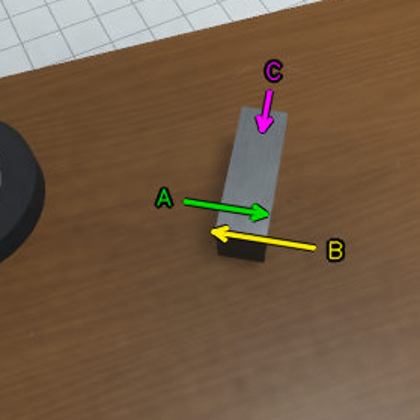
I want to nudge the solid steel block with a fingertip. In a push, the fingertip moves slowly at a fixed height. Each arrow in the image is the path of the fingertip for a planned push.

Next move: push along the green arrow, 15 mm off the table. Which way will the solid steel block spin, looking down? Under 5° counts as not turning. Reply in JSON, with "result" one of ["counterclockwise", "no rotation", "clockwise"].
{"result": "counterclockwise"}
